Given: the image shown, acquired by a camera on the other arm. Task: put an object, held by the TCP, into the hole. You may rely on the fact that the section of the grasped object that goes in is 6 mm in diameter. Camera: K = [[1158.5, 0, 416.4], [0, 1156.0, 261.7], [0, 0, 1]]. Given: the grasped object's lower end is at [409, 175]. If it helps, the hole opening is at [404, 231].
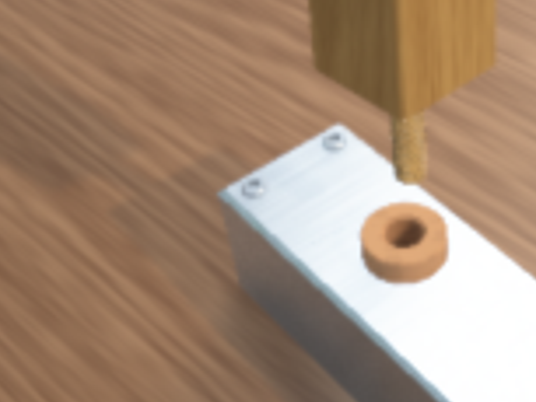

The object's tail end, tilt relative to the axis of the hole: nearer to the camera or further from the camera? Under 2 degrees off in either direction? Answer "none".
Further

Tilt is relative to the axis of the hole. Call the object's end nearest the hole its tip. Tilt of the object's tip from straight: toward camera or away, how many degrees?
Toward, 3°

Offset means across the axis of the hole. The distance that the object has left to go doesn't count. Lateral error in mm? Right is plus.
1.7 mm

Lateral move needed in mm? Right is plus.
-1.7 mm
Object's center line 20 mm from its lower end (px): [405, 82]
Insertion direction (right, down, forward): [0.04, 0.67, 0.74]
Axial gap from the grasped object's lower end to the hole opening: 11.6 mm
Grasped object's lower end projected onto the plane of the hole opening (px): [412, 220]
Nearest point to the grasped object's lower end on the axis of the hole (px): [400, 186]
